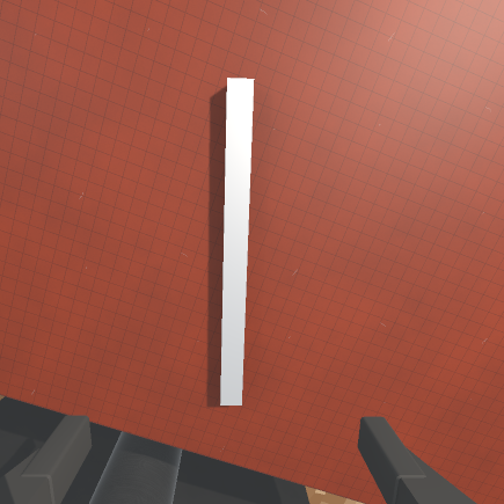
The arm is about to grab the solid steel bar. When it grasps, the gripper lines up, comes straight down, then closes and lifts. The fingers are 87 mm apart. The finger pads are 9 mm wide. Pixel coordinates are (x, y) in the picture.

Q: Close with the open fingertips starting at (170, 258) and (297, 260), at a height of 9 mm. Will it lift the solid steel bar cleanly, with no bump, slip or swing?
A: Yes.
